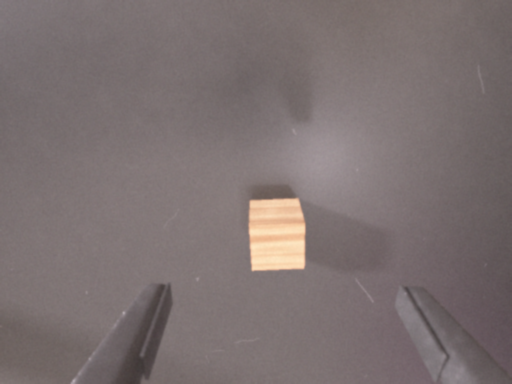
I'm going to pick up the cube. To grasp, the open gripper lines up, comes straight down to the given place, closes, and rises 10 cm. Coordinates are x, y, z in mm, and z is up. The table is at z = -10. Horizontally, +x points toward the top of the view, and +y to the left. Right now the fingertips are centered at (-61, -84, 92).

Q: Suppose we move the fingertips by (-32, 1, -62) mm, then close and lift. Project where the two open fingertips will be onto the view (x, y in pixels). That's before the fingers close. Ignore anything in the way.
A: (204, 257) and (337, 258)

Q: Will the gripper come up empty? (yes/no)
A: yes

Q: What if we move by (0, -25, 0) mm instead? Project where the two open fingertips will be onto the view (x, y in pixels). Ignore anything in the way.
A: (252, 292) and (477, 295)

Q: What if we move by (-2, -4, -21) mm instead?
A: (195, 257) and (384, 259)
